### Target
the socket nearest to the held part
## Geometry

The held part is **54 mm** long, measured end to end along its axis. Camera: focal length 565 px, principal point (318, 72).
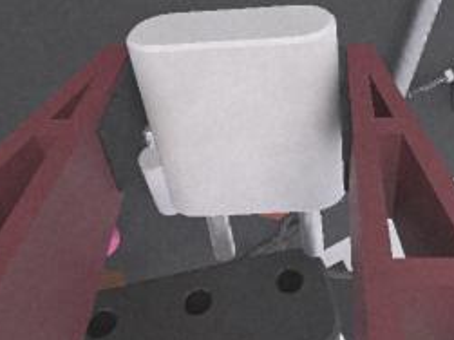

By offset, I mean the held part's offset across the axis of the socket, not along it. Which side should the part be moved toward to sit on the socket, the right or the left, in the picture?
left
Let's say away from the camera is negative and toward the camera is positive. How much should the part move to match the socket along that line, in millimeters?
+6 mm
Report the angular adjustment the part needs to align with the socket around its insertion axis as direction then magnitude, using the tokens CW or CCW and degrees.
CCW 14
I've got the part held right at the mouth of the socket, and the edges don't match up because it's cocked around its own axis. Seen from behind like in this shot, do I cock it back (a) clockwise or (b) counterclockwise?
b
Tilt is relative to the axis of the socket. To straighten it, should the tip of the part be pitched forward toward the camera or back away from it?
The tip should be pitched back away from the camera.
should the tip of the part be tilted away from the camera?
yes
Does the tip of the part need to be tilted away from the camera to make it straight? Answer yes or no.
yes
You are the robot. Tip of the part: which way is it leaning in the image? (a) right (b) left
a
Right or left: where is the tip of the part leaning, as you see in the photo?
right
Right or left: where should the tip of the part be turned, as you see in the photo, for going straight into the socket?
left
